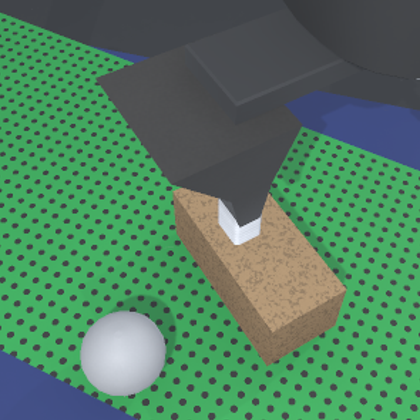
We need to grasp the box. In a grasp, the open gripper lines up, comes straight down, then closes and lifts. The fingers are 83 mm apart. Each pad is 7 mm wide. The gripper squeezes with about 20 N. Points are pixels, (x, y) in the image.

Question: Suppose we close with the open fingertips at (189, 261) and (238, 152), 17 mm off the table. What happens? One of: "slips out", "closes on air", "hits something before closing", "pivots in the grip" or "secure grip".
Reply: slips out
